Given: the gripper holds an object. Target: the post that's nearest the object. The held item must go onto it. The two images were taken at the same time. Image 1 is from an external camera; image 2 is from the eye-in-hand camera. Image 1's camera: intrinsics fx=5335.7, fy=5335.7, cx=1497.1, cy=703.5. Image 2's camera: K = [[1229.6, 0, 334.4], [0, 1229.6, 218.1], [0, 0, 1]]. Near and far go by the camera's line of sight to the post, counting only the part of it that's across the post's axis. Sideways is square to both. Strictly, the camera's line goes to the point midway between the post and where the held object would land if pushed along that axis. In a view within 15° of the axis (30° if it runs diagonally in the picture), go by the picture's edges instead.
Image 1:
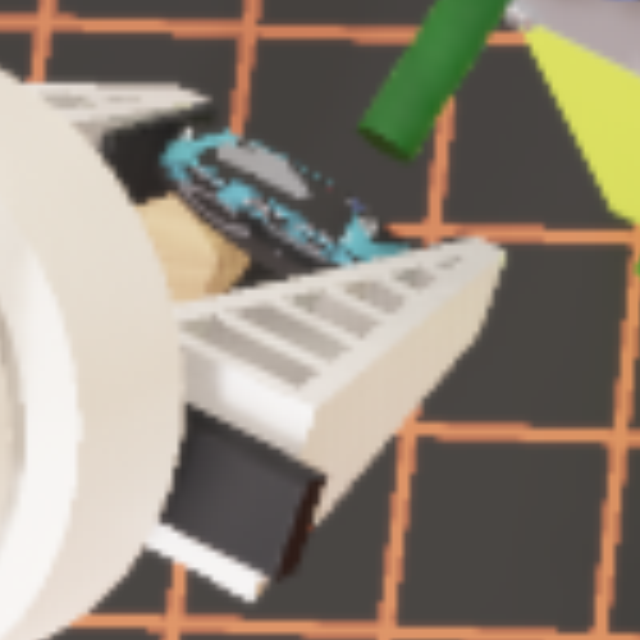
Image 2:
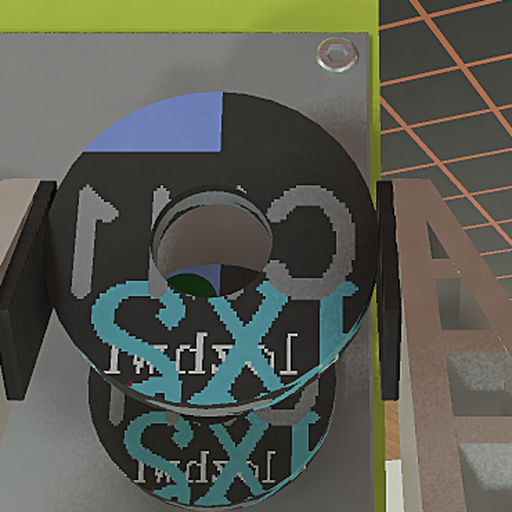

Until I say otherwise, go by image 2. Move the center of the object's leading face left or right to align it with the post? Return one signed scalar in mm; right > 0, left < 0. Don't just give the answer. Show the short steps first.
Leading end at (215, 258), post at (185, 303)
Gap along the axis ≈ 11.2 mm
Pushed straight on, it lands at (224, 290)
Its miss has a component of 40.6 px right
Scale that way ≈ 8.28 px/mm
Offset = 40.6 / 8.28 = 4.9 mm
Final answer: -4.9
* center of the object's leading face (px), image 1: (309, 208)
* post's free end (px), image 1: (384, 145)
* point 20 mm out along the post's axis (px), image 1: (300, 277)
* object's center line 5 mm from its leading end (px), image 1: (288, 241)
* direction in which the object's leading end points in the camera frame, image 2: [0.00, 0.38, 0.93]
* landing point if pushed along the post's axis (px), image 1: (355, 134)

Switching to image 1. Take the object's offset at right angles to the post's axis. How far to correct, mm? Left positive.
-3.6 mm

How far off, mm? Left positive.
3.6 mm
